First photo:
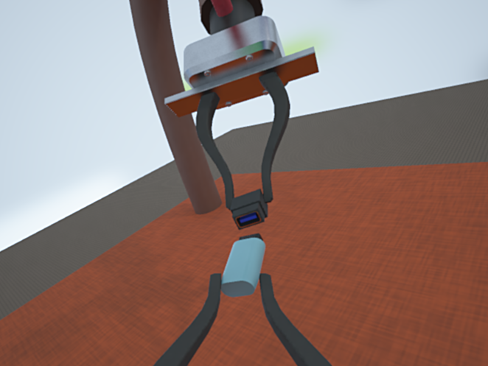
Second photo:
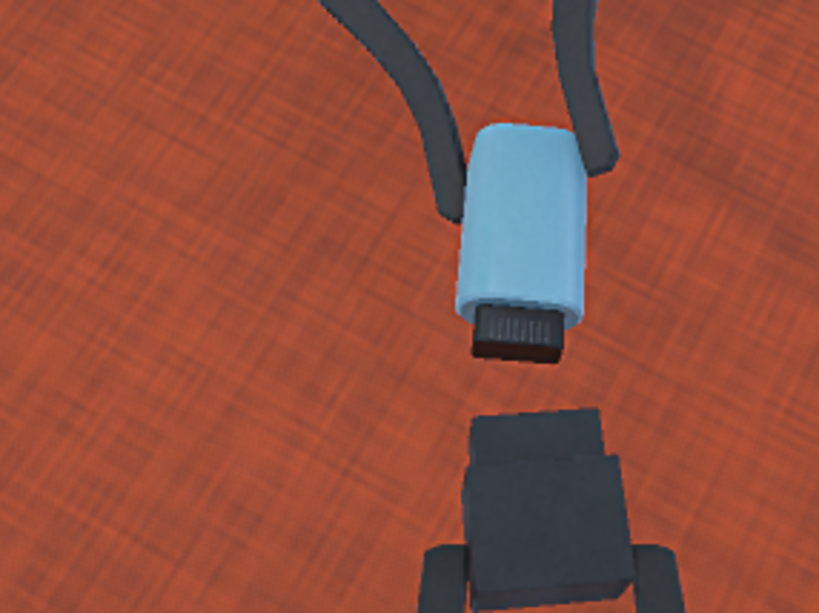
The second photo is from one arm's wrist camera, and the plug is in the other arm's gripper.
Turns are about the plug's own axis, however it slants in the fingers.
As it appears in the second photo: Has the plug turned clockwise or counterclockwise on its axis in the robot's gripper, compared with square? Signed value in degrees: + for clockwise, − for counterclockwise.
25
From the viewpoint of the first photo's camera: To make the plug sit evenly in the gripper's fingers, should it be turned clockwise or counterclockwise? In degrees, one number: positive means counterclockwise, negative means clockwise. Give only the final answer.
-25
